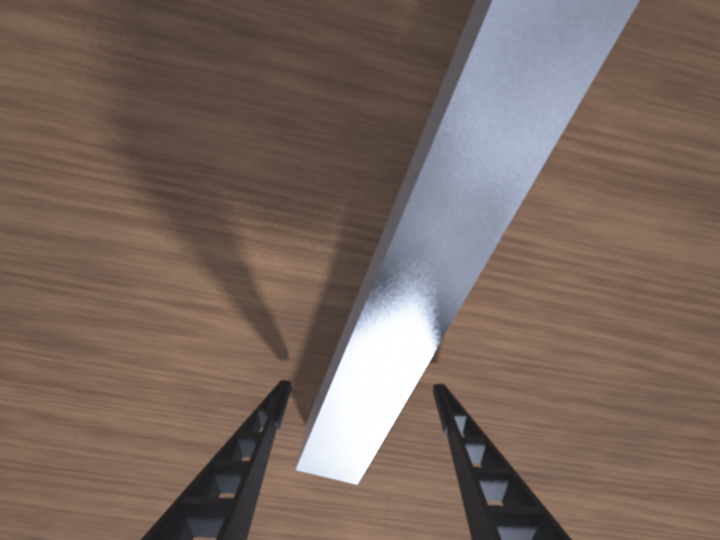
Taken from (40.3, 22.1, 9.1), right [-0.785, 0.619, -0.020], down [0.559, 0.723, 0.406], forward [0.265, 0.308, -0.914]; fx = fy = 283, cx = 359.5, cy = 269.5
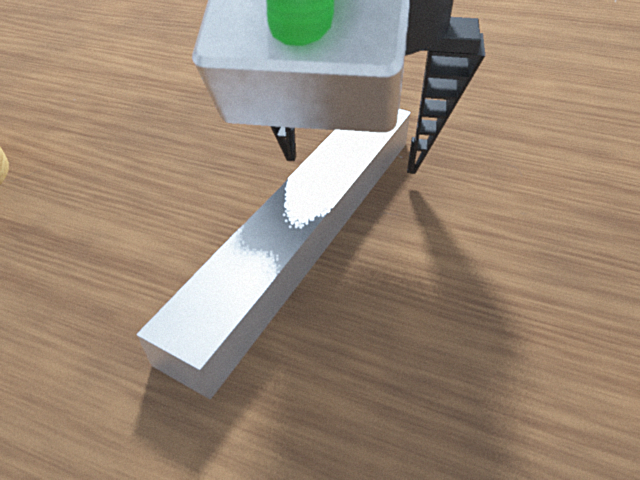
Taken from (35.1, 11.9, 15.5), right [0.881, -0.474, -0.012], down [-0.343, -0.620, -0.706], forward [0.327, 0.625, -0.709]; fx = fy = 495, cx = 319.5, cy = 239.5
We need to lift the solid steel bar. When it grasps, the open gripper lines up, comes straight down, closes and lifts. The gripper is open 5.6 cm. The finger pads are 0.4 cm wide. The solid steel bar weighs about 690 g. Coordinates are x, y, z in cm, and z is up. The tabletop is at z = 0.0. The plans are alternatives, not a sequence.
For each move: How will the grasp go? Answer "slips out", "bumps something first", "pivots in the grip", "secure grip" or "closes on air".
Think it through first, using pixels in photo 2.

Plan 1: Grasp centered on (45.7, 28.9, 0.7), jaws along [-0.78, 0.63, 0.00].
Open fingertips: (295, 159) and (407, 170)
Their height above the table: 0.7 cm
Way in: clear.
The fingers overlap it by 1.3 cm from their tips.
Width at the pads: 2.8 cm
Once gripped, the pads press on it about 20° from head-on.
Weight: about 690 g
Center of mass: (305, 215), 4.6 cm horizontally from the middle of where it's gripped
That's more twist than the pads can resist.
Answer: pivots in the grip

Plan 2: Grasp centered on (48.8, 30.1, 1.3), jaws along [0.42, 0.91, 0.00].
Open fingertips: (381, 99) and (399, 158)
Their height above the table: 1.3 cm
Way in: clear.
The fingers overlap it by 0.6 cm from their tips.
They meet a corner or a slope.
That's too steep for friction to hold.
Answer: slips out

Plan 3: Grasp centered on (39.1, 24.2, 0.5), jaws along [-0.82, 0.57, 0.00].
Open fingertips: (198, 274) and (337, 286)
Their height above the table: 0.5 cm
Way in: clear.
The fingers overlap it by 1.4 cm from their tips.
Width at the pads: 2.9 cm
Once gripped, the pads press on it about 20° from head-on.
Weight: about 690 g
Center of mass: (305, 215), 3.8 cm horizontally from the middle of where it's gripped
That's more twist than the pads can resist.
Answer: pivots in the grip

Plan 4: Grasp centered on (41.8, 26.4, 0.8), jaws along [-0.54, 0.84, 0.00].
Open fingertips: (250, 198) and (360, 239)
Their height above the table: 0.8 cm
Way in: clear.
The fingers overlap it by 1.1 cm from their tips.
Width at the pads: 2.6 cm
Once gripped, the pads press on it head-on.
Weight: about 690 g
Center of mass: (305, 215), 0.1 cm horizontally from the middle of where it's gripped
The pads can hold that.
Answer: secure grip

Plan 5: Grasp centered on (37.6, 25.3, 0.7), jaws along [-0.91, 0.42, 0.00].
Open fingertips: (149, 276) and (290, 268)
Their height above the table: 0.7 cm
Way in: a finger hits the solid steel bar at (289, 244).
Answer: bumps something first
